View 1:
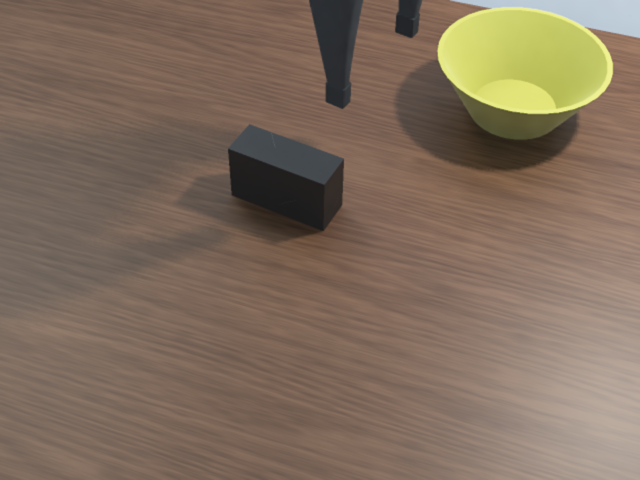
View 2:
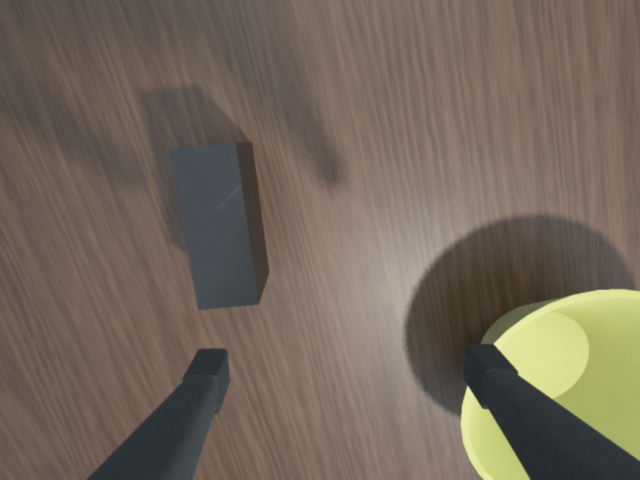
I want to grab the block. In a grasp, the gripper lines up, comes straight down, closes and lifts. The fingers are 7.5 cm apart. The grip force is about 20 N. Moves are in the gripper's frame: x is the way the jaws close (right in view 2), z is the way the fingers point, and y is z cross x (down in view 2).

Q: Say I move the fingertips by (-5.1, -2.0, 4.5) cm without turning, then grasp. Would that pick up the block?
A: No.
